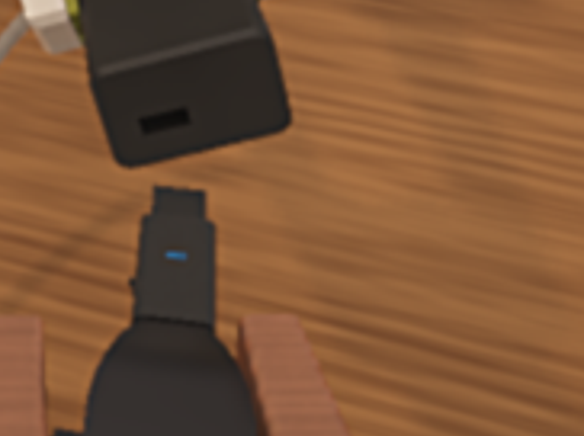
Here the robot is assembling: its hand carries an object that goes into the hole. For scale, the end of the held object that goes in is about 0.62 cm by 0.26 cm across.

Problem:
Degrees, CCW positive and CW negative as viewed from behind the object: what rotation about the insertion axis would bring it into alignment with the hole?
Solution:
16°
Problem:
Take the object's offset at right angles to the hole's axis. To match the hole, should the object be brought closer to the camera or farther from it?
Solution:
Closer
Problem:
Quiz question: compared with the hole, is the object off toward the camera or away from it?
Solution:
Away from it
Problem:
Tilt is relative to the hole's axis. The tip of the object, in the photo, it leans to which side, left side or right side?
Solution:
right
